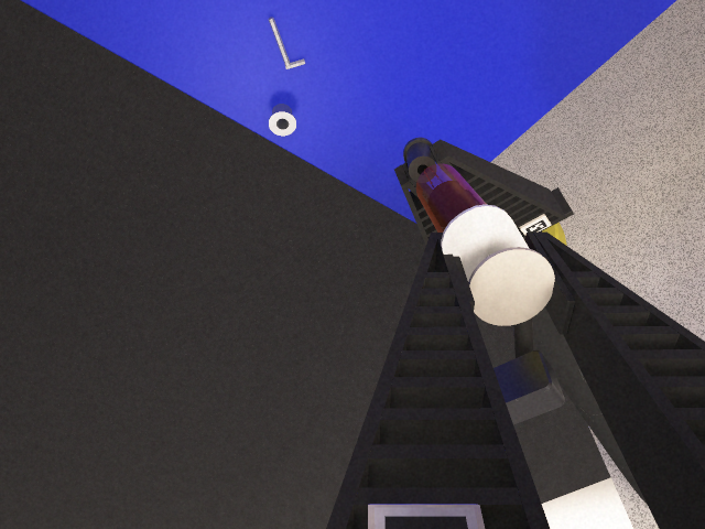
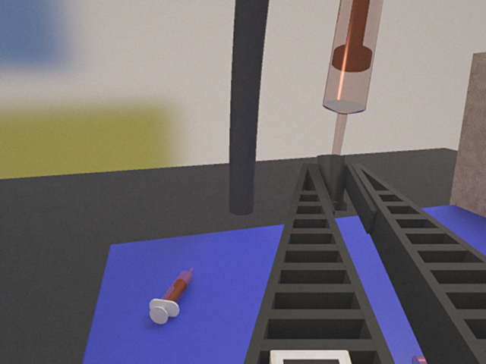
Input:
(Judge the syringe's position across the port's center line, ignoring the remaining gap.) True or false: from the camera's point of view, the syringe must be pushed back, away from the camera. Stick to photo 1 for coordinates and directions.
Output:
False
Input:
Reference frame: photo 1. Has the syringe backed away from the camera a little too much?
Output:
Yes
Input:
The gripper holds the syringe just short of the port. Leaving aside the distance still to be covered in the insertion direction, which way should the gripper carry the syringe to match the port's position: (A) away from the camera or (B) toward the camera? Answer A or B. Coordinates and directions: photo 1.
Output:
B
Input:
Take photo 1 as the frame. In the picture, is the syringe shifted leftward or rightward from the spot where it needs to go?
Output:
It's shifted rightward.
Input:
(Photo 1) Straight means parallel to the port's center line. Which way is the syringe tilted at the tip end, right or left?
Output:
Left
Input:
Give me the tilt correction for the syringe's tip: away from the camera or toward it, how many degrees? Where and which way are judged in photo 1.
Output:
Toward the camera, 2°
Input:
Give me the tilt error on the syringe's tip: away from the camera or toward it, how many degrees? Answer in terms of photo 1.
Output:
Away from the camera, 2°
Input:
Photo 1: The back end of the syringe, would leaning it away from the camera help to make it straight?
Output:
Yes
